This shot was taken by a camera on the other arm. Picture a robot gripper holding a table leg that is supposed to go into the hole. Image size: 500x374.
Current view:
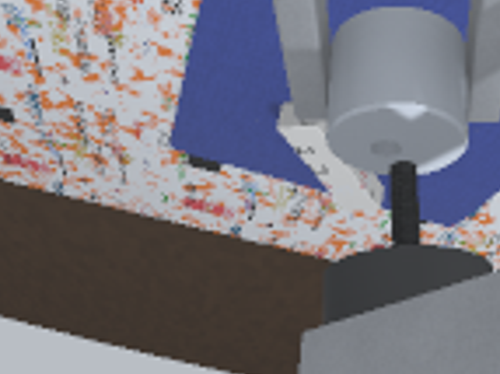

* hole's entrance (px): (386, 148)
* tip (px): (402, 166)
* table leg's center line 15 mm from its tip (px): (406, 234)
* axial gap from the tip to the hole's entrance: 5 mm
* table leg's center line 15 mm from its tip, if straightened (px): (402, 233)
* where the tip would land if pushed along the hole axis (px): (403, 145)
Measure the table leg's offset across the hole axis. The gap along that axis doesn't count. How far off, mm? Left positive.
-4 mm
